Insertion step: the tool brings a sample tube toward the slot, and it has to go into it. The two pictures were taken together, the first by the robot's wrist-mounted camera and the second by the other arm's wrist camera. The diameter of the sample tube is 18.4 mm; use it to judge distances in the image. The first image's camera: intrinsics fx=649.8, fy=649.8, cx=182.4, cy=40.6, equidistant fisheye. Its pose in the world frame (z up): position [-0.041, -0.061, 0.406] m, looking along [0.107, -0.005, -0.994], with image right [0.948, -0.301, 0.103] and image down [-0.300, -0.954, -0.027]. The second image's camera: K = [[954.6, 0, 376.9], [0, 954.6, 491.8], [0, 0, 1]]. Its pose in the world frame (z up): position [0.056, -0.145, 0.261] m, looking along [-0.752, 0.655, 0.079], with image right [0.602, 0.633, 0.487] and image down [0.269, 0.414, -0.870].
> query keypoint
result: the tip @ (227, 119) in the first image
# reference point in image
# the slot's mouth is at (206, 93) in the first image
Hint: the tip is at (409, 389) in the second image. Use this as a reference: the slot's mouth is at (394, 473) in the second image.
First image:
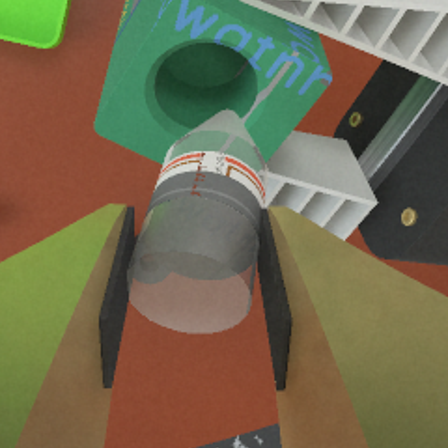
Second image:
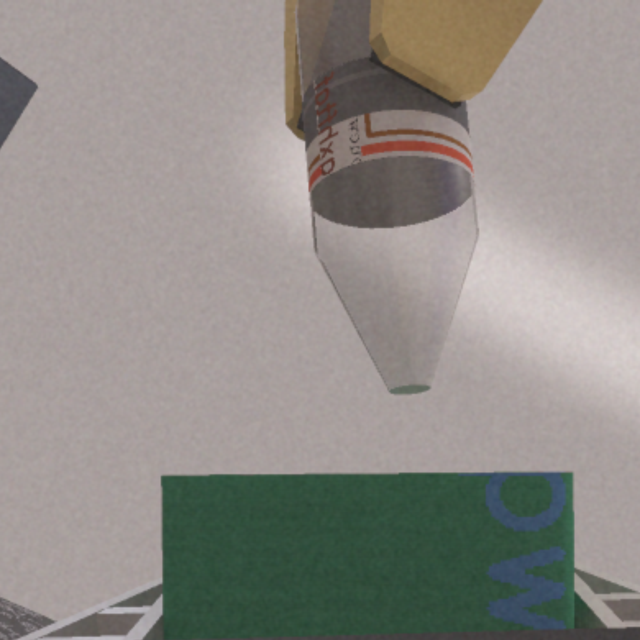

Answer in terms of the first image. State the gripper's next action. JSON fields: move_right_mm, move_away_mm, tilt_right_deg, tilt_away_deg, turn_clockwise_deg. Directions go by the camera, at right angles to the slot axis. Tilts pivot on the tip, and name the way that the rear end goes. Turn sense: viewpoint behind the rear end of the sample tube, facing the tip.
{"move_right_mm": -4.2, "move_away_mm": -0.4, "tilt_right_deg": 9, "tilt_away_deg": 0, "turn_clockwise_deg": 0}
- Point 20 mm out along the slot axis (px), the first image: (206, 152)
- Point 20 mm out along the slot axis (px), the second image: (393, 296)
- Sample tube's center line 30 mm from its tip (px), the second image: (386, 130)
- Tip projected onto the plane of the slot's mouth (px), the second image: (410, 473)
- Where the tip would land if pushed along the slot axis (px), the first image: (226, 94)
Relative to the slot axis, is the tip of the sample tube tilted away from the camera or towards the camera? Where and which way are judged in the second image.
Towards
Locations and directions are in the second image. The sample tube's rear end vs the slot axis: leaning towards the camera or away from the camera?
Away
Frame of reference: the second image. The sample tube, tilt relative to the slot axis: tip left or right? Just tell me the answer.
Right
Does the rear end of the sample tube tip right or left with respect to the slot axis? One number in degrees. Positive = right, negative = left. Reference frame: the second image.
-5
